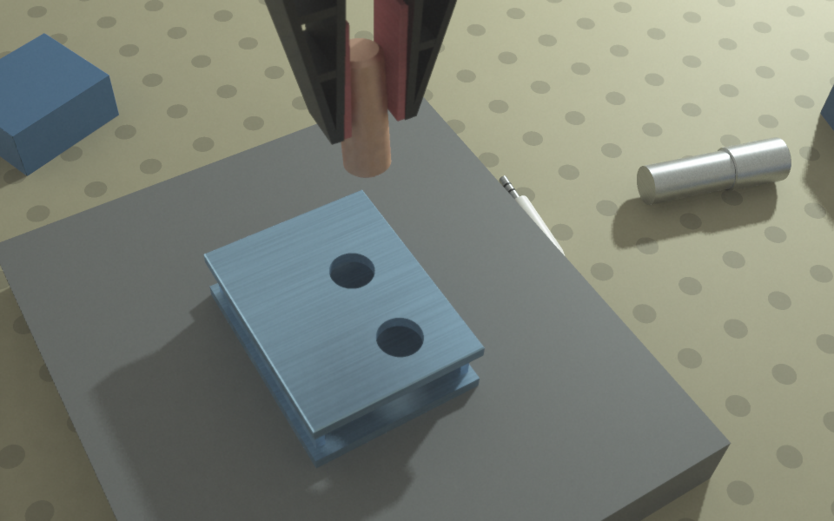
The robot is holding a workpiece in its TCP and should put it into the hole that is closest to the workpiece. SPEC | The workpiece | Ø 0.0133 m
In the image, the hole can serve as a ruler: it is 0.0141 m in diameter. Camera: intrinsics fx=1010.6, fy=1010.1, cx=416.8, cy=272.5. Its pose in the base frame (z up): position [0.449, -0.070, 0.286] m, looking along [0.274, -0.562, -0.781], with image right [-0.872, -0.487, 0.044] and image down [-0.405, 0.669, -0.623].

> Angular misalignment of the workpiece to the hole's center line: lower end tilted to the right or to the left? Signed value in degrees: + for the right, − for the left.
+4.2
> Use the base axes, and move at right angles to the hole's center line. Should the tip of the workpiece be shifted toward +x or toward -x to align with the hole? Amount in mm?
1.7 mm +x
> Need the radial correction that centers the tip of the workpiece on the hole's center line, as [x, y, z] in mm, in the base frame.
[1.7, 6.0, 0.0]
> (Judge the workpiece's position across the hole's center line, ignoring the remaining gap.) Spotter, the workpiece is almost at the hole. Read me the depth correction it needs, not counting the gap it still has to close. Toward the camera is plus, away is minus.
+4.2 mm
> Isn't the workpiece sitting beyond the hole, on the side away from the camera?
Yes
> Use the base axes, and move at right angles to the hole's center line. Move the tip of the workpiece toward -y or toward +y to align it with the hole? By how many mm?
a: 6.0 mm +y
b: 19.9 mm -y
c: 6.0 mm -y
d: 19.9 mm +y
a
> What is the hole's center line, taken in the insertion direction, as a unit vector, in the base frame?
[0.00, 0.00, -1.00]
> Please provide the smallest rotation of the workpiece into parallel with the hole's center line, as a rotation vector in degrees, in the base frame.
[-4, -7, 0]
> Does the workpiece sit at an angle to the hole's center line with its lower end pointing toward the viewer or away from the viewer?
toward
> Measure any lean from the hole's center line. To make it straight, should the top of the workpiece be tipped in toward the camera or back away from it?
It should be tipped 7.0 degrees in toward the camera.
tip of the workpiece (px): [367, 165]
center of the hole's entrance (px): [352, 270]
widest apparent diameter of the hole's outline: 46 px
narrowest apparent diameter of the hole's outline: 36 px
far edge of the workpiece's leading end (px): [367, 153]
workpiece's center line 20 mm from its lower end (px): [362, 106]
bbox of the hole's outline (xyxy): [329, 253, 374, 288]
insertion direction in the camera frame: [-0.04, 0.62, 0.78]
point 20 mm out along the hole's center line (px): [351, 227]
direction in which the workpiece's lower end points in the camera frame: [0.03, 0.71, 0.70]
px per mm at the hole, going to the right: 3.3
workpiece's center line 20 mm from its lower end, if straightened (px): [367, 111]
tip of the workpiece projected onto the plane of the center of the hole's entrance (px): [366, 260]
